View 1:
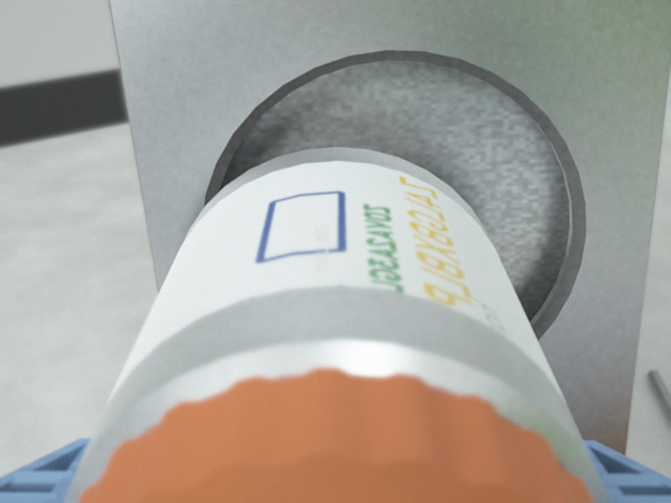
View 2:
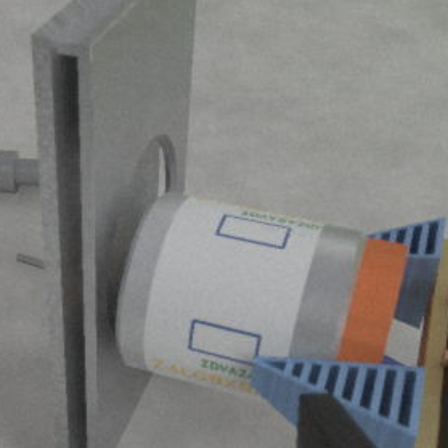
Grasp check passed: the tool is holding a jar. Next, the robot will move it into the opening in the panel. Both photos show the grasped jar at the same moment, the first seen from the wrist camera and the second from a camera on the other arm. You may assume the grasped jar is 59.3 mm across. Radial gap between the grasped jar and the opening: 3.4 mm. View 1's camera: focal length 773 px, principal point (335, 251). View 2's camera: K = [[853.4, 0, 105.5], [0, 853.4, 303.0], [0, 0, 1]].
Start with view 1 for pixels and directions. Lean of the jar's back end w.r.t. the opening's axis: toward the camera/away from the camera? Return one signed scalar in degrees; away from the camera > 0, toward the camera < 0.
0

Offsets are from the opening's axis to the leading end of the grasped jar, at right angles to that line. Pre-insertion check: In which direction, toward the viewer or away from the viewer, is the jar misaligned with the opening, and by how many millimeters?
Away from the viewer, 8.4 mm

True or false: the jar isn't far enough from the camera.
False

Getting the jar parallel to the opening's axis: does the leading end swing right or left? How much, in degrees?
0°
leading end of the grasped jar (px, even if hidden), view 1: (337, 300)
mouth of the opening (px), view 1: (393, 245)
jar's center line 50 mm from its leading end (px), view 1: (336, 487)
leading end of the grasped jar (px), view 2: (145, 278)
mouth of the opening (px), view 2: (144, 237)
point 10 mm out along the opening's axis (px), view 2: (172, 243)
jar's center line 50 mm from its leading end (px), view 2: (293, 312)
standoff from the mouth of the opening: 4.3 mm
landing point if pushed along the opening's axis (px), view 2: (133, 275)
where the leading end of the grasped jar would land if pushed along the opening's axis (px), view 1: (337, 290)
